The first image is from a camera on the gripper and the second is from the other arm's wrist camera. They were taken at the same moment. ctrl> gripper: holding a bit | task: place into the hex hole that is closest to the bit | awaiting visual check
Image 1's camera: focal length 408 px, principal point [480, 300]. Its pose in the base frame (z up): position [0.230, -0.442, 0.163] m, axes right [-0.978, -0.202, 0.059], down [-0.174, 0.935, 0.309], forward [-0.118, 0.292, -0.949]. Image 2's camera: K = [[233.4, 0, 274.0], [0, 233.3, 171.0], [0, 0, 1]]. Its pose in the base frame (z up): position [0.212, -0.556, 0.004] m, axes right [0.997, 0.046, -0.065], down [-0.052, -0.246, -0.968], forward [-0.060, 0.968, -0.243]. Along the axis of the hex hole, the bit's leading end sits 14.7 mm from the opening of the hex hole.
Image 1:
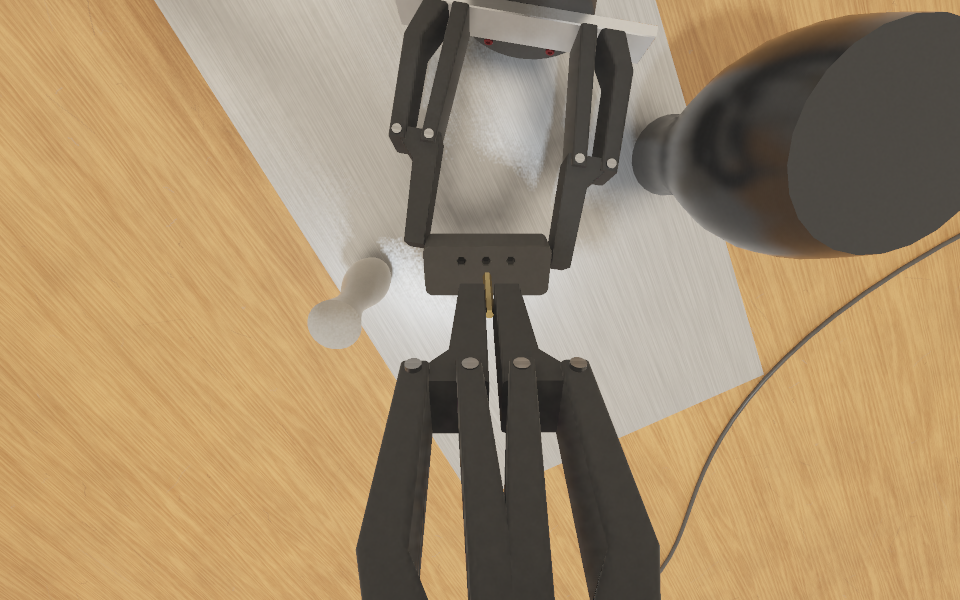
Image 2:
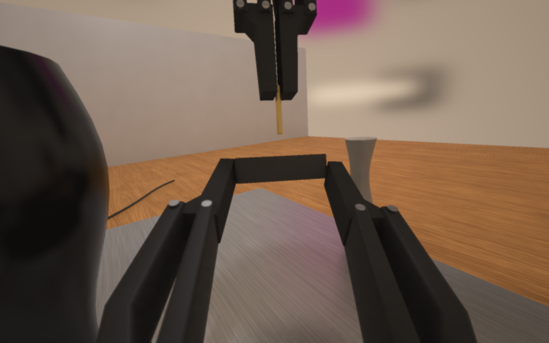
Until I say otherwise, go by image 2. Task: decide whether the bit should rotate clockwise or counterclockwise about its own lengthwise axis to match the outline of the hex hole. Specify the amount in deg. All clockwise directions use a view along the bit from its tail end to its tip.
Can't tell exactly from this view: probably between 6 degrees clockwise and 26 degrees counterclockwise. A closer look or another angle would help.
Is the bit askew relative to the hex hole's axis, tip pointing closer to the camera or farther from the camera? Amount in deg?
0 degrees
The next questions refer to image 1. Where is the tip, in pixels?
[486, 275]
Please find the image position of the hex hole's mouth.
[486, 261]
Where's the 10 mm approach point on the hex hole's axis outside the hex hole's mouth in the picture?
[486, 270]
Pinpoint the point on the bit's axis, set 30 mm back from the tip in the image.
[489, 312]
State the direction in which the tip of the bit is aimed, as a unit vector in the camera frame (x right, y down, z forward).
[-0.01, -0.51, 0.86]
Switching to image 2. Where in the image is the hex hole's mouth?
[281, 156]
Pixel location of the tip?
[280, 134]
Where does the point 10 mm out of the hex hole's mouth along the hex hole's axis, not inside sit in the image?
[280, 141]
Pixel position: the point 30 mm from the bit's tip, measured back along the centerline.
[277, 88]
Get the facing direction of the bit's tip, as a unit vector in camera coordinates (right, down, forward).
[0.06, 1.00, 0.02]
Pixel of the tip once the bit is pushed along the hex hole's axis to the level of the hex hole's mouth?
[281, 156]
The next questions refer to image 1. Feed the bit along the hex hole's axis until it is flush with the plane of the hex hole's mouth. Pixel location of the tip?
[486, 261]
